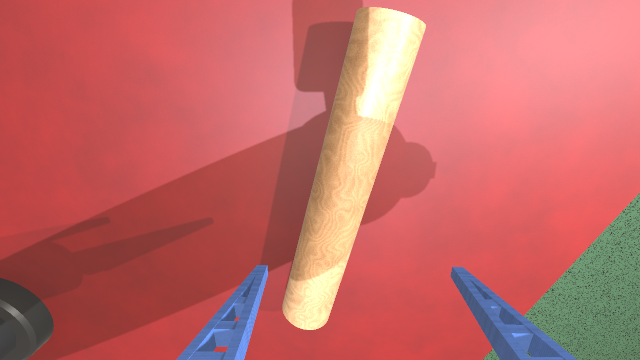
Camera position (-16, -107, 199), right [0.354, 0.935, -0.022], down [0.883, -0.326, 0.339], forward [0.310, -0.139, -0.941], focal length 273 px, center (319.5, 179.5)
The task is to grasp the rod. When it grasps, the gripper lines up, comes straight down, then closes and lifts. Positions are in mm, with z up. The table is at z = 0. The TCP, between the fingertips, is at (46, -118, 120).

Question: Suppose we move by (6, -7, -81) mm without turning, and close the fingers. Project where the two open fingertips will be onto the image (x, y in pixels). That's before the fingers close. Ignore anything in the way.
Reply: (286, 199) and (387, 199)

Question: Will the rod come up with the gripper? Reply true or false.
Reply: false
